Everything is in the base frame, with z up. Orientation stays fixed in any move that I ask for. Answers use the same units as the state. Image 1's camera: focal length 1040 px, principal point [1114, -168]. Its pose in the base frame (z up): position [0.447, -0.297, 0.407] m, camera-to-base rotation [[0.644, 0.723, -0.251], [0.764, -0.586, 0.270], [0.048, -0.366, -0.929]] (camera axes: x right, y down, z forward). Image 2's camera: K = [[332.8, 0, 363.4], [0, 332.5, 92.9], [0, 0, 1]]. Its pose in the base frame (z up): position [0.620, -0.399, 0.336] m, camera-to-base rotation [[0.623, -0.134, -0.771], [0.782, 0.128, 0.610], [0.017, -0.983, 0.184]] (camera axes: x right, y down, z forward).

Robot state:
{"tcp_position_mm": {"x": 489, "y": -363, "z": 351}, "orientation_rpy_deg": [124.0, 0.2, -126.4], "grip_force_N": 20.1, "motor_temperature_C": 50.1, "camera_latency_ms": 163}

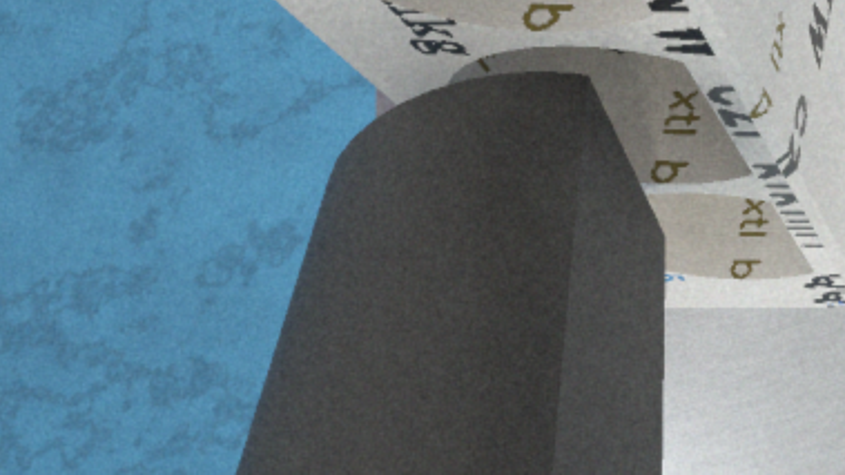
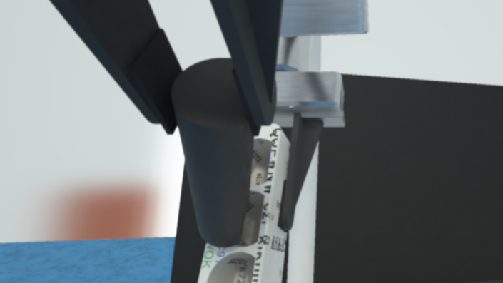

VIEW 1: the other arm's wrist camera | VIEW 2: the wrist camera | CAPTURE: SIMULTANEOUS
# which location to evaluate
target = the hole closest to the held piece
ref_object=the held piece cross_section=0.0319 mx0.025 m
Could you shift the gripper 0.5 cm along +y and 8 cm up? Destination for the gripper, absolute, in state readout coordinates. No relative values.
{"x": 489, "y": -358, "z": 431}
